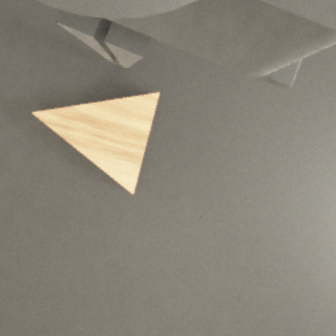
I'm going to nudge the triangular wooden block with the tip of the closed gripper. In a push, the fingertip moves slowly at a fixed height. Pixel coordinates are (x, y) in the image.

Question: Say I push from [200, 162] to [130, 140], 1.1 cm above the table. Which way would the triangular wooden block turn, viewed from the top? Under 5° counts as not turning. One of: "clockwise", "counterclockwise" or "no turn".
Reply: no turn

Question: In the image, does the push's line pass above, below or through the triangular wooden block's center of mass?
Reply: Through it

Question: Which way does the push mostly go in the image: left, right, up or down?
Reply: left
